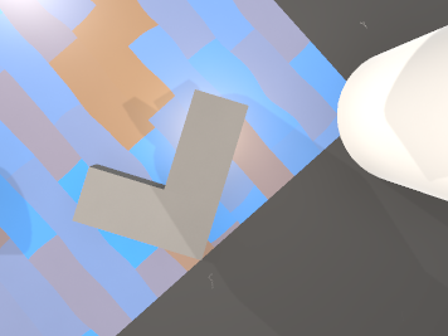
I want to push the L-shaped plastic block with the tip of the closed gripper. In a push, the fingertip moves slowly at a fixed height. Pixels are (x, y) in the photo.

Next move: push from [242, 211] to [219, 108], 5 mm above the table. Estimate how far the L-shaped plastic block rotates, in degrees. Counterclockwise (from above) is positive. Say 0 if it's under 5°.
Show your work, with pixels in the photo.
In the photo, it goes mostly up.
The center of mass is at [173, 182].
The push's line passes right of the center of mass.
Pushing up, right of the center of mass, turns it counterclockwise.
Answer: 19
